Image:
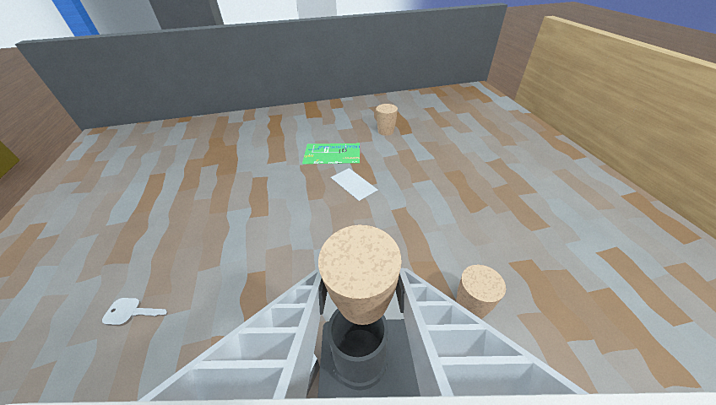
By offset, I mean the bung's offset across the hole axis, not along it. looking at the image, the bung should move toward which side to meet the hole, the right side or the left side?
the left side

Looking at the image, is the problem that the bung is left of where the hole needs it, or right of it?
It's right of it.

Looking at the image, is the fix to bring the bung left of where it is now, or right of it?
The fix is to bring it left.

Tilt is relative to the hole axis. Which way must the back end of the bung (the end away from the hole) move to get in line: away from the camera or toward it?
Away from the camera

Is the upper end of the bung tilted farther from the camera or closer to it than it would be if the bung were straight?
closer

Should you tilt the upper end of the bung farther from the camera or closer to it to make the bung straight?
farther
